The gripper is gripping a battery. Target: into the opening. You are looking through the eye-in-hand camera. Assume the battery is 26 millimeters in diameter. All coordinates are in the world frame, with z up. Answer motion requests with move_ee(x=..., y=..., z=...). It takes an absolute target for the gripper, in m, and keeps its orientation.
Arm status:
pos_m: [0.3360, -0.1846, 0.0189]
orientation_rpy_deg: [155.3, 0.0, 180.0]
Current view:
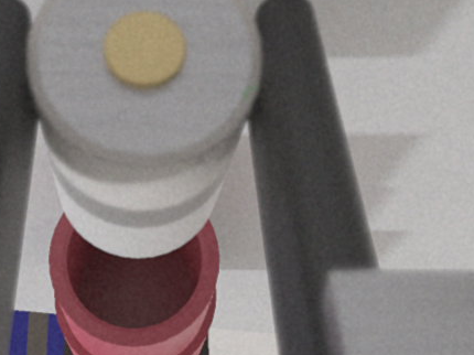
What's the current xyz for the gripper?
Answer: [0.3360, -0.1846, 0.0189]
